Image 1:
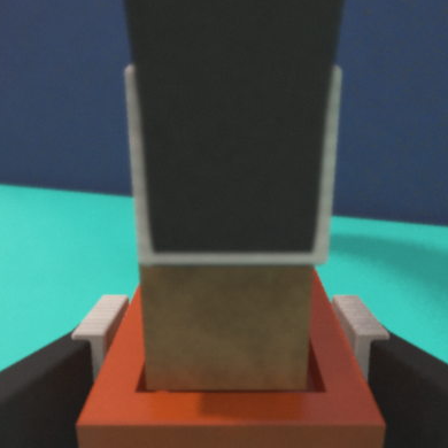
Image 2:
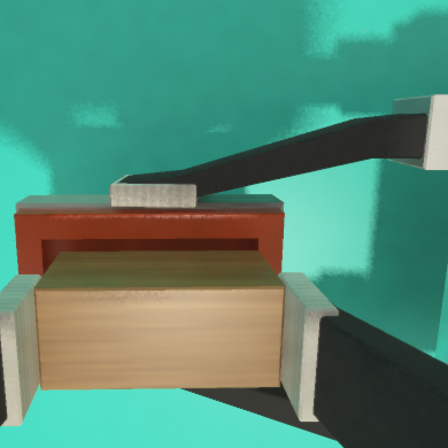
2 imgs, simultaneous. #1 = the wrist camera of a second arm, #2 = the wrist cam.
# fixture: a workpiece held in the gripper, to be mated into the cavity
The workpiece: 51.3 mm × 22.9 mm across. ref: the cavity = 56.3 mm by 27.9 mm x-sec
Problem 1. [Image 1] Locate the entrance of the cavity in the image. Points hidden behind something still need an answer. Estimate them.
(230,308)

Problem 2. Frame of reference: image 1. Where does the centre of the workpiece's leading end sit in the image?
(227,313)

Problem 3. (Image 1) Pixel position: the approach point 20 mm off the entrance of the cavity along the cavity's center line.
(230,210)

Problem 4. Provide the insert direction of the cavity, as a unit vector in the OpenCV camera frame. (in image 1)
[0.00, 0.94, 0.35]

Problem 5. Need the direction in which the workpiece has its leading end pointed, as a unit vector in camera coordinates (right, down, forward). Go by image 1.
[0.00, 0.94, 0.35]

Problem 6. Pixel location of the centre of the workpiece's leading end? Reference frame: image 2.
(160,292)

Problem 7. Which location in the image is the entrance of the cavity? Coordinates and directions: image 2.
(151,289)

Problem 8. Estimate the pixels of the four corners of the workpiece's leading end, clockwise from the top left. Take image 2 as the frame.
(63,253), (256,251), (253,329), (67,331)

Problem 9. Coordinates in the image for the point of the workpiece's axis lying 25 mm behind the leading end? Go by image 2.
(160,331)

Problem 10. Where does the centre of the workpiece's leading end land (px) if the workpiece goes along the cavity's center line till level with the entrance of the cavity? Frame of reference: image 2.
(160,292)

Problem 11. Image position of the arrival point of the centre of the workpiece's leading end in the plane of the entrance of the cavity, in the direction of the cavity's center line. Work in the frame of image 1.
(227,314)

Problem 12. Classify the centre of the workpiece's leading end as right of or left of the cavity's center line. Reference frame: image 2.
Right

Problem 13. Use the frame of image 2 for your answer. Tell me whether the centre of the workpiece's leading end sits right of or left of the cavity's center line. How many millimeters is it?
Right, 2.5 mm

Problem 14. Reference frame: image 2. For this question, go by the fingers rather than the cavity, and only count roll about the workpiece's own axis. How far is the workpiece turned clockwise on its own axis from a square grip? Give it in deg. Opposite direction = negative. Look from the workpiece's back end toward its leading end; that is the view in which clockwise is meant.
0

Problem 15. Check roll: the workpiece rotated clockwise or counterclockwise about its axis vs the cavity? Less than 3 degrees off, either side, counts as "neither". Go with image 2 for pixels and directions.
neither

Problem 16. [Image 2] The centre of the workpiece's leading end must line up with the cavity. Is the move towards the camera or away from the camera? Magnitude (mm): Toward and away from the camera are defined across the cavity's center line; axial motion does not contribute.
Towards, 0.6 mm

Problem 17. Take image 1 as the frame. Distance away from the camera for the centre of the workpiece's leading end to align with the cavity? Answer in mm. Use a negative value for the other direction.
2.5
